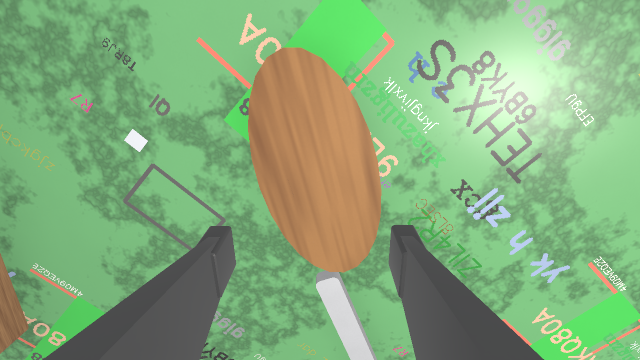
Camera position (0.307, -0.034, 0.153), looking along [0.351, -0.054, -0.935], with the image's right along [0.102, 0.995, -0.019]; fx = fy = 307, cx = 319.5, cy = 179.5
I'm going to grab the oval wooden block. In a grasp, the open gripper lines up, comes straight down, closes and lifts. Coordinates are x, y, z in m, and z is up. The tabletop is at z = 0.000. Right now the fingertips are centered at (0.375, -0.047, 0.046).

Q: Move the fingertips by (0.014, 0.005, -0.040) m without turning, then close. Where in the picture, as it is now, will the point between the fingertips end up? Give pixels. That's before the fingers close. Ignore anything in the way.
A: (326, 226)

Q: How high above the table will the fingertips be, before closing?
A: 0.006 m

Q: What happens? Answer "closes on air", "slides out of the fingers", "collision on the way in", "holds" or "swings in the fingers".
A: holds

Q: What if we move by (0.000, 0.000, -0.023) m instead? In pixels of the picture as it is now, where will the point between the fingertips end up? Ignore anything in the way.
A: (313, 218)
